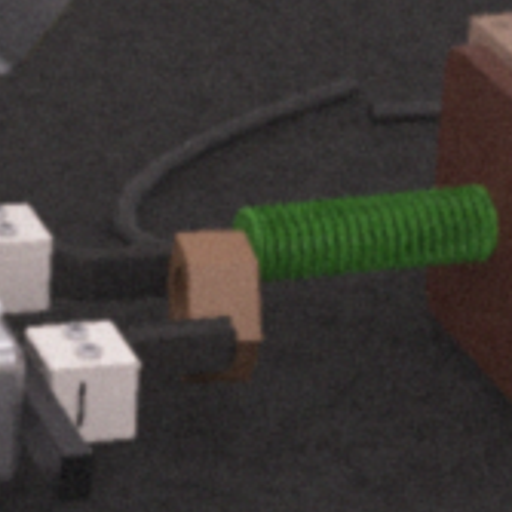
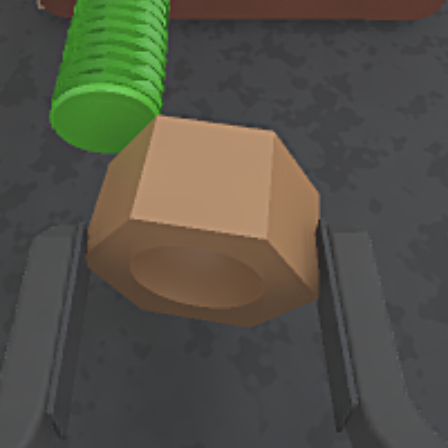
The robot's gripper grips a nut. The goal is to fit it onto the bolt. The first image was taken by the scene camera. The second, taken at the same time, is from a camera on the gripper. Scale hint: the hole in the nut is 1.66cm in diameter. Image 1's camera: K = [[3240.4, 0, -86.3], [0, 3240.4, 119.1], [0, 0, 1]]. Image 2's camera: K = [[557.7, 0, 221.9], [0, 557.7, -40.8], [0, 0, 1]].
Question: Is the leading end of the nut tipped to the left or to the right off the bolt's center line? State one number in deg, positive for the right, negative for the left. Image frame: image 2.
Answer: +9

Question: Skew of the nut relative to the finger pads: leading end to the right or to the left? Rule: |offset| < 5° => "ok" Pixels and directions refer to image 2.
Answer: Right

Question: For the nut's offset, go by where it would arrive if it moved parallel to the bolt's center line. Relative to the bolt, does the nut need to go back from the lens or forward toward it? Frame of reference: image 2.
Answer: Forward toward the lens, 5 mm.

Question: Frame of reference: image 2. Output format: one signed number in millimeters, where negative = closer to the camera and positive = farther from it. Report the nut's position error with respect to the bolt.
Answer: 5

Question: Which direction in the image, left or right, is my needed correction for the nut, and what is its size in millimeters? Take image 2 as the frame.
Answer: Left, 15 mm

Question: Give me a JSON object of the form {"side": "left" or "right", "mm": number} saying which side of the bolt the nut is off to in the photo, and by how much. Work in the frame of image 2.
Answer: {"side": "right", "mm": 15}

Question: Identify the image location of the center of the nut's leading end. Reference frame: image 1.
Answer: [247, 306]

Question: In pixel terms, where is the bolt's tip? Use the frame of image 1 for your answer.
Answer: [245, 246]

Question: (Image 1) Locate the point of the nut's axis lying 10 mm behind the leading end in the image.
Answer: [197, 307]

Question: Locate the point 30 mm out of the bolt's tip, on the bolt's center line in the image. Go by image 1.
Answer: [102, 259]

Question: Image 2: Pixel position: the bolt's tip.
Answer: [105, 124]

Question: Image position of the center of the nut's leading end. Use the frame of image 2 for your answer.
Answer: [212, 176]

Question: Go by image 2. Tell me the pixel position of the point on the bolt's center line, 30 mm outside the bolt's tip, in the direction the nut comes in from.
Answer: [64, 388]

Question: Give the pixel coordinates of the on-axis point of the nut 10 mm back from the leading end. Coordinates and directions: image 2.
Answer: [201, 248]

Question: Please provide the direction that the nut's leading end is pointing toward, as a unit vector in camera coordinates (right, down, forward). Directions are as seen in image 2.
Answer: [0.13, -0.62, 0.78]

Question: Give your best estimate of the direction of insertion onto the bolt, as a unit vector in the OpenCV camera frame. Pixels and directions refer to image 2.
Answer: [-0.03, -0.63, 0.78]

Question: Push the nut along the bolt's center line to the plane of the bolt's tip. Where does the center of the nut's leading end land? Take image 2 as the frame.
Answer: [212, 146]

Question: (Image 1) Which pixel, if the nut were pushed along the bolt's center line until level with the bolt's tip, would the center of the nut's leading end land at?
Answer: [269, 303]
